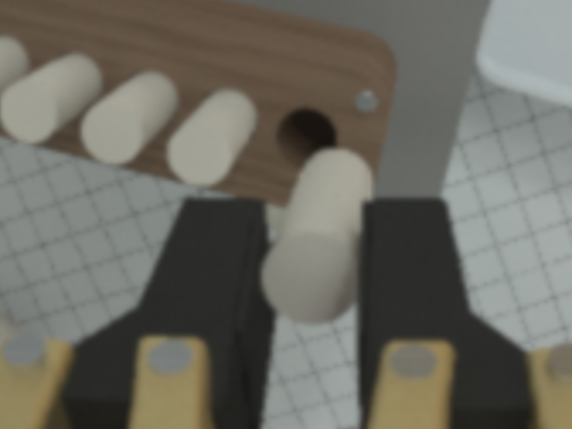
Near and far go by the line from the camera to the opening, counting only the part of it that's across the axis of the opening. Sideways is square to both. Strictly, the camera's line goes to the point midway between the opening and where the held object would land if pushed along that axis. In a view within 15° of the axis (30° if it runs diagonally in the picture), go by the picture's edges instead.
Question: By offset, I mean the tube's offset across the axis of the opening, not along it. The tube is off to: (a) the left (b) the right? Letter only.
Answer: b
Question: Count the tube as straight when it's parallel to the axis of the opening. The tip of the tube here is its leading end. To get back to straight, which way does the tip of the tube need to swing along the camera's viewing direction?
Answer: Toward the camera
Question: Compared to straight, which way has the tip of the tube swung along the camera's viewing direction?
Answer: Away from the camera
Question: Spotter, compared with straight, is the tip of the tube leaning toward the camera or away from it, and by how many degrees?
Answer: Away from the camera, 4.2°
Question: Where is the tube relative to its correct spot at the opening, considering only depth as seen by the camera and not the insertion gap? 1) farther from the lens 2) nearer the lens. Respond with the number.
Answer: 2
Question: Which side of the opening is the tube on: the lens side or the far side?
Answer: the lens side
